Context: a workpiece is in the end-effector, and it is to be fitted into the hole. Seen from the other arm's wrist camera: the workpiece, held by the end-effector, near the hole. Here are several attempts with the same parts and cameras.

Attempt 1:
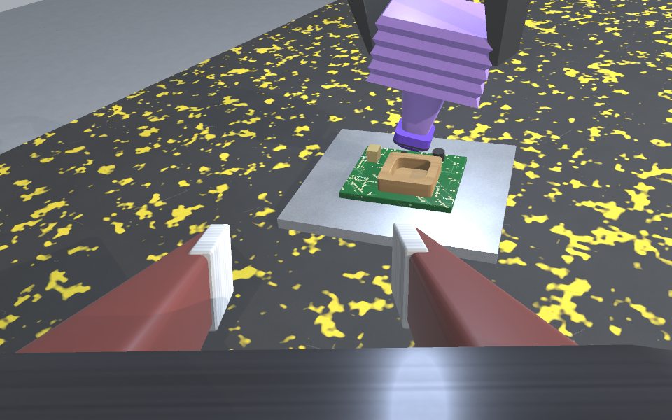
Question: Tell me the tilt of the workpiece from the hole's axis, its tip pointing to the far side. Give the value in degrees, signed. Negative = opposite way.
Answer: 3

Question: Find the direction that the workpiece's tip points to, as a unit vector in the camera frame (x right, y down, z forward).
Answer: [-0.11, 0.76, 0.64]

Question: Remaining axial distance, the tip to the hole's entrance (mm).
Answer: 11.1 mm

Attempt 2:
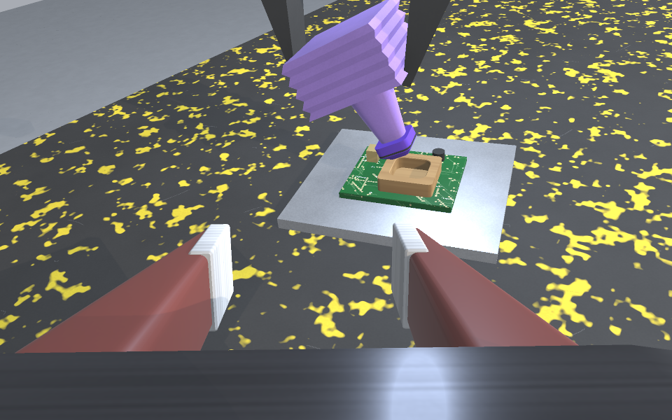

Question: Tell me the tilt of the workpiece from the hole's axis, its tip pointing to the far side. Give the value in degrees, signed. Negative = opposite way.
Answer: -6

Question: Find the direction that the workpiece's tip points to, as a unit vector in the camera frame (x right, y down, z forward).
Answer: [0.48, 0.79, 0.39]

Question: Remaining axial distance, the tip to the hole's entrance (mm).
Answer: 7.5 mm

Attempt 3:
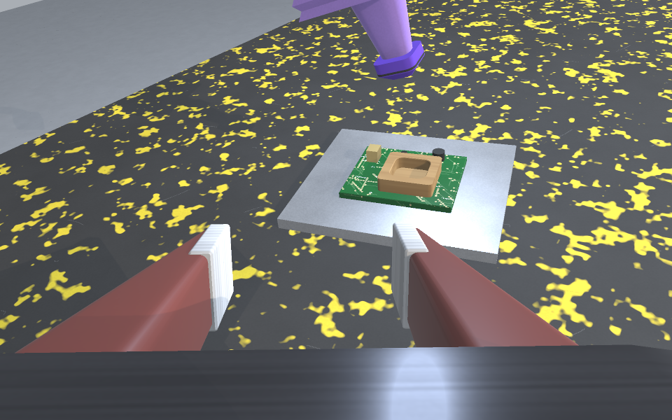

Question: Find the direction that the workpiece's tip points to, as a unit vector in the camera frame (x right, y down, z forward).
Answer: [0.39, 0.77, 0.52]

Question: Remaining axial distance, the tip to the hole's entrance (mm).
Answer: 52.9 mm

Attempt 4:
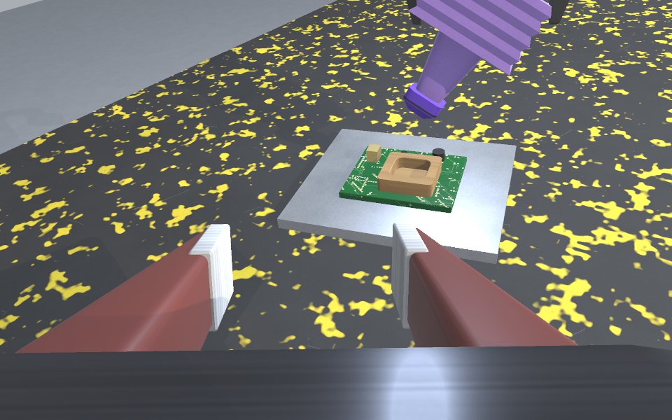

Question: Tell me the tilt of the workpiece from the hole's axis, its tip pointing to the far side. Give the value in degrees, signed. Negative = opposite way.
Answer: -7

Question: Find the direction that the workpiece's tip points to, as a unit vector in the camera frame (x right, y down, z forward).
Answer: [-0.46, 0.74, 0.49]

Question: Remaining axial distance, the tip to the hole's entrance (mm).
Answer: 29.7 mm

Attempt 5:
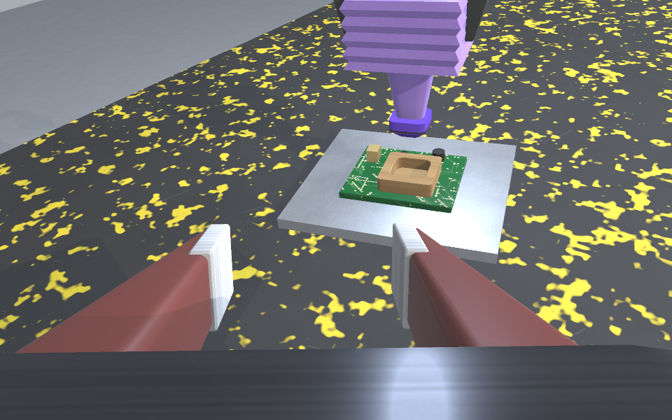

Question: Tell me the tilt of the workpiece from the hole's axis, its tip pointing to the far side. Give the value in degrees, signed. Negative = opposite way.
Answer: 0

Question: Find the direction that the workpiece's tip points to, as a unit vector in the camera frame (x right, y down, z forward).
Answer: [0.08, 0.81, 0.58]

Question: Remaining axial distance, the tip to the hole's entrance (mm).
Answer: 19.2 mm

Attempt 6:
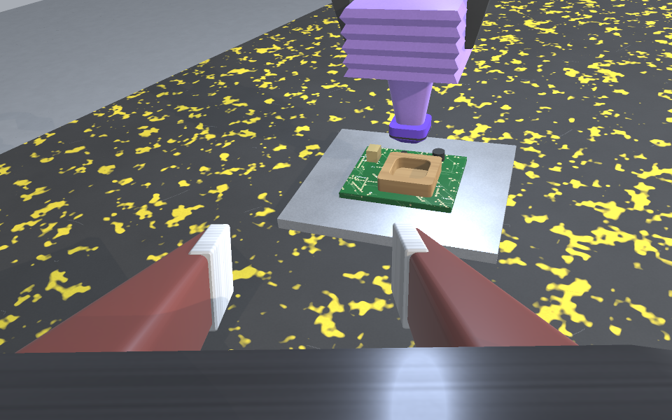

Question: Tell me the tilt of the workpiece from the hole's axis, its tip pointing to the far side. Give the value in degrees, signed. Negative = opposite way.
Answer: 0

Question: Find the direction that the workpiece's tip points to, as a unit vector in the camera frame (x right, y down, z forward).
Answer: [0.08, 0.81, 0.58]

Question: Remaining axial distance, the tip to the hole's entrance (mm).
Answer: 16.2 mm

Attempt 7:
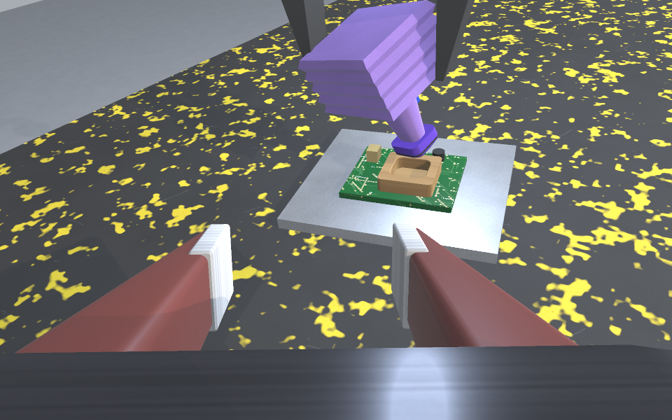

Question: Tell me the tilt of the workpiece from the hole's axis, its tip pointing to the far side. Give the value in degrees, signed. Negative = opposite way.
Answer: 6

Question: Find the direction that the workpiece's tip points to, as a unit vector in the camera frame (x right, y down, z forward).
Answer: [0.47, 0.69, 0.55]

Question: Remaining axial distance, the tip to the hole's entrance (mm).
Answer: 9.8 mm

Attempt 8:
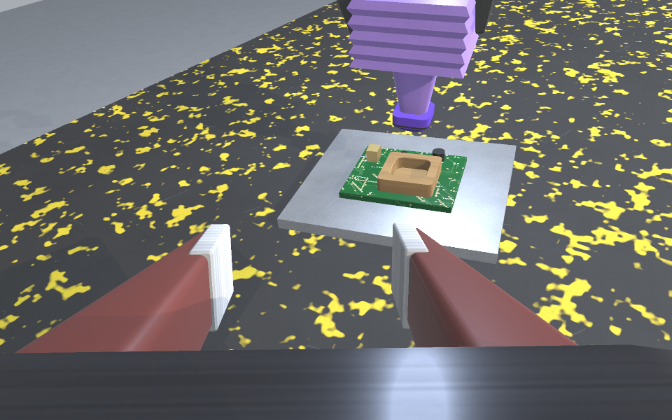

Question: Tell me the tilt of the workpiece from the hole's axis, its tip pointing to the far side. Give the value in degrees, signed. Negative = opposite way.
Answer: 4

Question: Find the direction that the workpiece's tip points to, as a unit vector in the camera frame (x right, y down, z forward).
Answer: [0.06, 0.76, 0.65]

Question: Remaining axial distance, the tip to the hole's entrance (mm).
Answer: 20.0 mm
